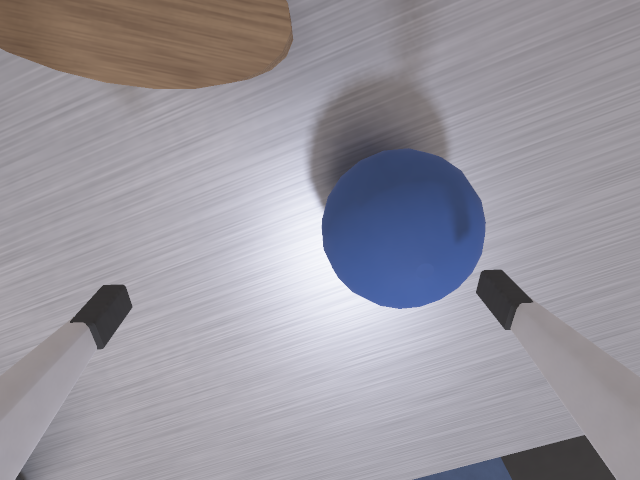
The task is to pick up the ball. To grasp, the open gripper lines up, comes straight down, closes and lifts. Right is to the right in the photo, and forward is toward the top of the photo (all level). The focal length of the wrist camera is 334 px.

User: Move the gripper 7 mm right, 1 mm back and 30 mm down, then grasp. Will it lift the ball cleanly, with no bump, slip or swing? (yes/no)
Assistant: no
